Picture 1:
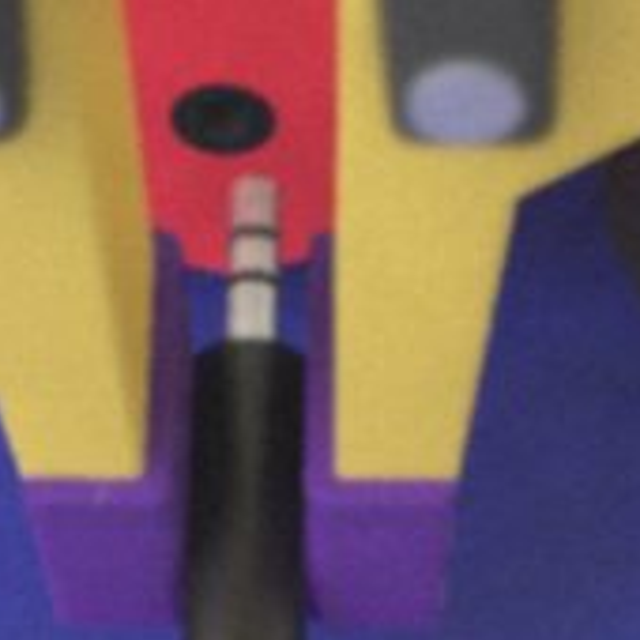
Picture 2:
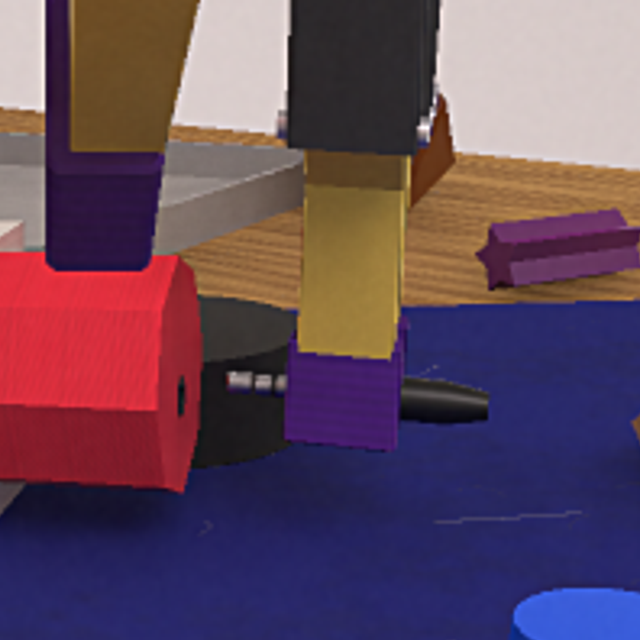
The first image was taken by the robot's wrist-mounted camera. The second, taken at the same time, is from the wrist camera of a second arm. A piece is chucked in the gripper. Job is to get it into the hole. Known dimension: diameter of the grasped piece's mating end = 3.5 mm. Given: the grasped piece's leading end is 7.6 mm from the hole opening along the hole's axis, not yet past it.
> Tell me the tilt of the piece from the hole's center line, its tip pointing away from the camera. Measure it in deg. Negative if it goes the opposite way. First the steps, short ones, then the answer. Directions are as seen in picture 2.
If it were straight, the piece would be seen about 81° from end-on
It's seen about 83° from end-on
Its rear end leans 83 - 81 = 2° farther from the camera, so its tip points closer to the camera
Final answer: -2

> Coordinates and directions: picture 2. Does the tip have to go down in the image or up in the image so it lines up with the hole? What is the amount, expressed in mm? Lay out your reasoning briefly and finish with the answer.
Tip at [227, 381], hole at [181, 396]
Gap along the axis ≈ 7.6 mm
Pushed straight in, it lands at [183, 380]
Its miss has a component of 16.9 px up in the image
Scale that way ≈ 5.75 px/mm
Offset = 16.9 / 5.75 = 2.9 mm
Final answer: 2.9 mm down

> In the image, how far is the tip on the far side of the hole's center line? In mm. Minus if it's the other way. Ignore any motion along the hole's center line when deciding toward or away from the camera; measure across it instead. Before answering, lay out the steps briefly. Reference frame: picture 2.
Picture 2: tip at [227, 381], hole at [181, 396]
Picture 1: tip at [255, 186], hole at [223, 120]
Let g be the gap along the axis, d the offset away from picture 2's camera, and s the offset downward in picture 2
s ≈ -2.9 mm
In picture 2 it looks 7.8 mm out along the axis: 0.98 g + 0.18 d = 7.8
In picture 1 it looks 2.4 mm across the axis (right is positive): 0.98 d - 0.2 s = 2.4
Solving: g = 7.6 mm, d = 1.9 mm
Final answer: 1.9

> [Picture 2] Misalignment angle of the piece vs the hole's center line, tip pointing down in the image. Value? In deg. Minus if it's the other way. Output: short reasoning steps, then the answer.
Tip at [227, 381]
30 mm back along its center line: [403, 398]
If it were straight, that would be at [403, 389]
The difference has a component of 9.6 px down in the image
At about 5.93 px/mm, that's 9.6 / 5.93 = 1.6 mm
Its rear end leans asin(1.6 / 30) = 3° that way, so its tip points up in the image
Final answer: -3
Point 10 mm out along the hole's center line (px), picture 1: [215, 235]
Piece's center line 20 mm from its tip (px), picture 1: [248, 450]
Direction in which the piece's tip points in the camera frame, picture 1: [0.01, -0.90, 0.43]
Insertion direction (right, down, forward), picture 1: [0.03, -0.87, 0.49]
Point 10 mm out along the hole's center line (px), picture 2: [238, 399]
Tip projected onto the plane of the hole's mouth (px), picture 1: [260, 97]
